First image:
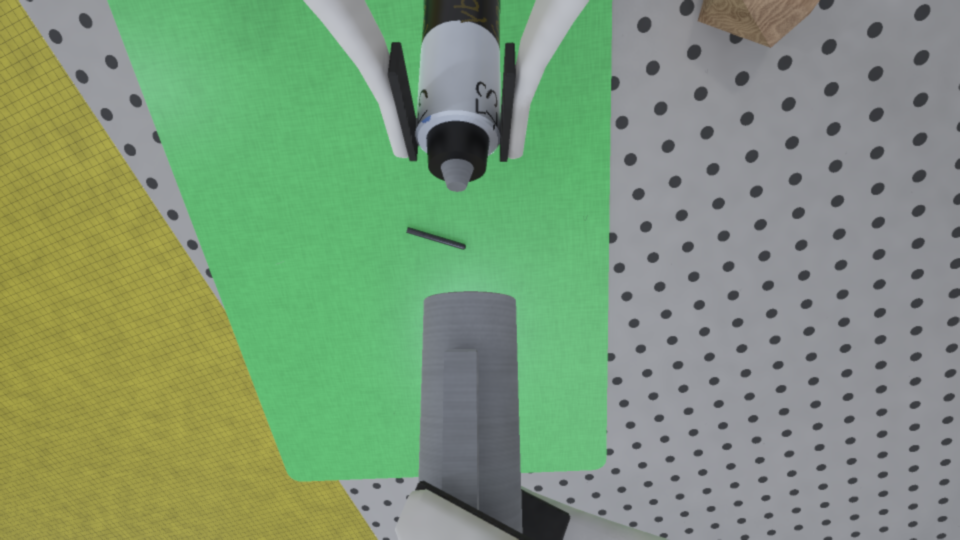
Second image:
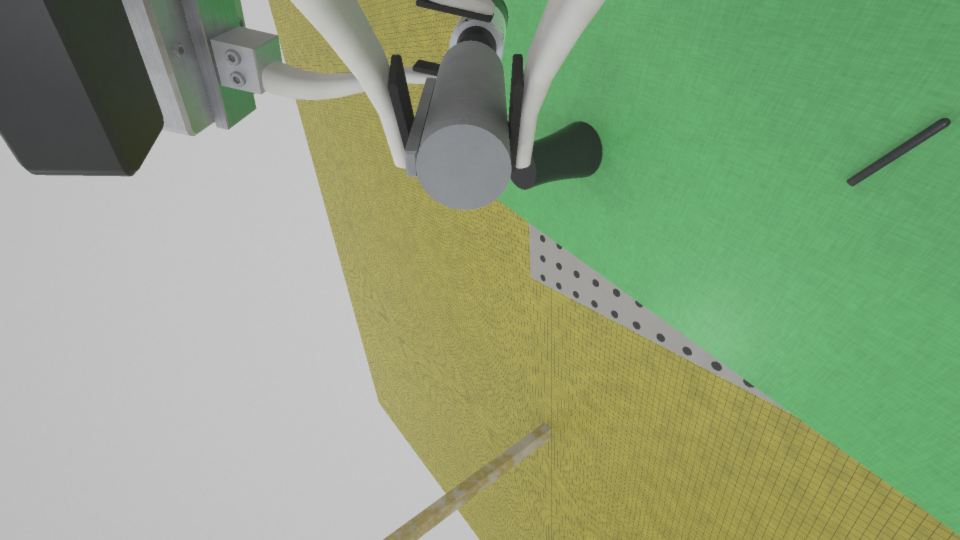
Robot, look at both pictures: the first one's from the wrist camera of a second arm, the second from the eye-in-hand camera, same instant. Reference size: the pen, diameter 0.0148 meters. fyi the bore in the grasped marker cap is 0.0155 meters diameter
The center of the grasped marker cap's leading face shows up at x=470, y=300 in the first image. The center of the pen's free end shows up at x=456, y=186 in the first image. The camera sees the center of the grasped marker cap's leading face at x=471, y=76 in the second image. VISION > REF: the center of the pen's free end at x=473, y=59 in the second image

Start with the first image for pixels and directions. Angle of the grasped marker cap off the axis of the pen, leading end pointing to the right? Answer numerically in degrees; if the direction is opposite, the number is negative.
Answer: -1
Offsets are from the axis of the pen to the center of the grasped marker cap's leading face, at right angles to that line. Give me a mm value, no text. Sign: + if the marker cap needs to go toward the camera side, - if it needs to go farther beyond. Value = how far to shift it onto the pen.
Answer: 1.1
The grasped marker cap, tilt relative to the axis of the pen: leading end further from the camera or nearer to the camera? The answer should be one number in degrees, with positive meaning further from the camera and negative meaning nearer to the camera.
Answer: -4
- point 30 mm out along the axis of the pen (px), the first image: x=452, y=318
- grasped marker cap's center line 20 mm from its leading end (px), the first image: x=469, y=400
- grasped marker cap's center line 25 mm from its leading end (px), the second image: x=468, y=111
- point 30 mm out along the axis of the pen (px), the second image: x=463, y=92
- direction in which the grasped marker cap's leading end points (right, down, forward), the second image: [0.01, -0.69, 0.73]
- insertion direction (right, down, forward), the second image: [0.08, -0.69, 0.72]
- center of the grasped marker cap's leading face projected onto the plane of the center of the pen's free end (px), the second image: x=478, y=49
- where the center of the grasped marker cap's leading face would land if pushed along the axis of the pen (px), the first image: x=472, y=189
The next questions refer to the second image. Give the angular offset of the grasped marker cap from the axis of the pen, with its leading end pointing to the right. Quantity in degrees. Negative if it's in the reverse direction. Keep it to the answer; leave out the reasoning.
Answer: -4
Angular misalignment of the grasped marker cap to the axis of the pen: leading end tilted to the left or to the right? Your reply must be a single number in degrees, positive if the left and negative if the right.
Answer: +4
